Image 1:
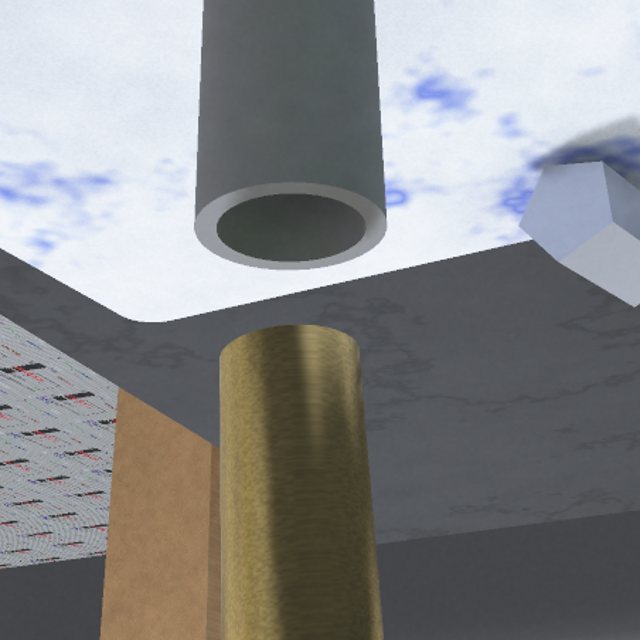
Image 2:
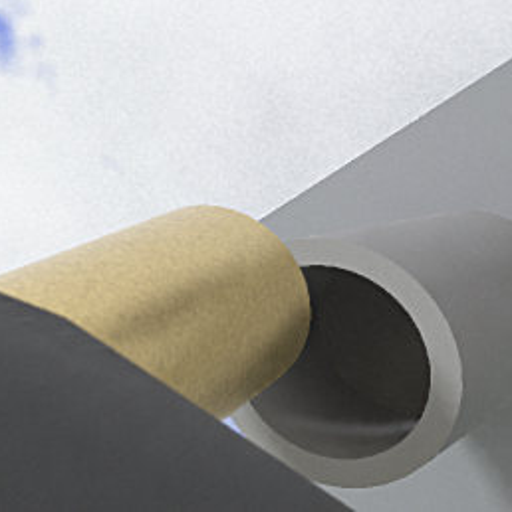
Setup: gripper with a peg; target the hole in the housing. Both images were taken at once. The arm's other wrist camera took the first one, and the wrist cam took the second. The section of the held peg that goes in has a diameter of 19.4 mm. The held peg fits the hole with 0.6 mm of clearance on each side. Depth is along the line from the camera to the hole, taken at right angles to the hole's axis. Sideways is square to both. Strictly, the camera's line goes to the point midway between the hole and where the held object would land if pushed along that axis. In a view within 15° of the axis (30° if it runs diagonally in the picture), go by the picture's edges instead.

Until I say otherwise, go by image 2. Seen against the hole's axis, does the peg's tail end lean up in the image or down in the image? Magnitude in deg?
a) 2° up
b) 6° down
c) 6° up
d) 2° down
b
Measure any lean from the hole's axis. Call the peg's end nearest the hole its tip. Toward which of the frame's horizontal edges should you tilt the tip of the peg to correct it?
Toward the bottom edge
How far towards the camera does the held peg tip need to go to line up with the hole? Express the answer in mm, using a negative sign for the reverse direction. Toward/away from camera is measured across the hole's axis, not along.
3
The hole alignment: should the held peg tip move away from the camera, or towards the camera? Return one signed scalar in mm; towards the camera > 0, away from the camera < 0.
3
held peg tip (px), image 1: [290, 356]
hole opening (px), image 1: [292, 229]
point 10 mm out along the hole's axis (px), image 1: [292, 295]
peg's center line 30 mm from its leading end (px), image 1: [300, 574]
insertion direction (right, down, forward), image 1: [-0.09, -0.88, 0.46]
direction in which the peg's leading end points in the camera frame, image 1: [-0.14, -0.83, 0.53]
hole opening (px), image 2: [327, 360]
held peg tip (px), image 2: [212, 298]
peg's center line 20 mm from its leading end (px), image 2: [138, 339]
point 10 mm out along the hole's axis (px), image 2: [296, 373]
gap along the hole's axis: 15 mm
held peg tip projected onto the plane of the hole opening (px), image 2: [263, 285]
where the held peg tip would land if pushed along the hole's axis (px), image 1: [289, 261]
